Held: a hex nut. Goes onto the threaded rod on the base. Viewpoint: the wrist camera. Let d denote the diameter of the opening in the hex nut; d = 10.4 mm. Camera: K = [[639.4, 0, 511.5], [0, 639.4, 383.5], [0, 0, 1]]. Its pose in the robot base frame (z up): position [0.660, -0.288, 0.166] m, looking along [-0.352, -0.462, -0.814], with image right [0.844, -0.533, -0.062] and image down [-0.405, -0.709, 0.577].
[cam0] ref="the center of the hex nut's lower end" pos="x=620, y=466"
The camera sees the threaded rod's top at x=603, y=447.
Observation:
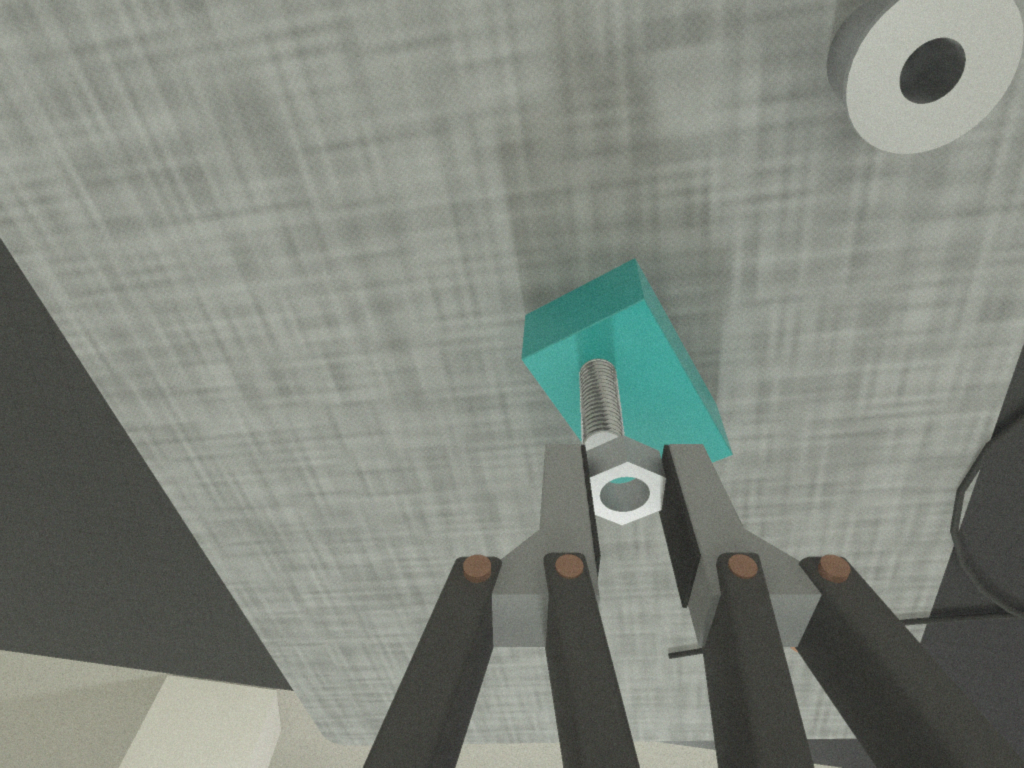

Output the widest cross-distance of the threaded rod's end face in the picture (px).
43 px
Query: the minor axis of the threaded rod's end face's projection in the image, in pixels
32 px
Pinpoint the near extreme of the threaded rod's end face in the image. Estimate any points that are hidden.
x=602, y=431
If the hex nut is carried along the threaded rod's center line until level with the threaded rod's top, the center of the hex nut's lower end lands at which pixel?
x=617, y=446
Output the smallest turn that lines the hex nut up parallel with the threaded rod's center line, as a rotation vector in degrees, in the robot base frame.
[-2, -2, 0]
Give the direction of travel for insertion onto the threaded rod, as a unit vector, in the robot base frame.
[0.00, 0.00, -1.00]
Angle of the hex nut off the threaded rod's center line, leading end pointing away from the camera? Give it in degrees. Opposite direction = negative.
-1
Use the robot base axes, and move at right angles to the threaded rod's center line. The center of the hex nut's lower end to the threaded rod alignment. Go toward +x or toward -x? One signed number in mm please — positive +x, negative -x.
-2.9
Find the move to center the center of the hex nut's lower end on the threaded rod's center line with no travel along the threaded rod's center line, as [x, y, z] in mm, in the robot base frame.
[-2.9, 1.1, 0.0]
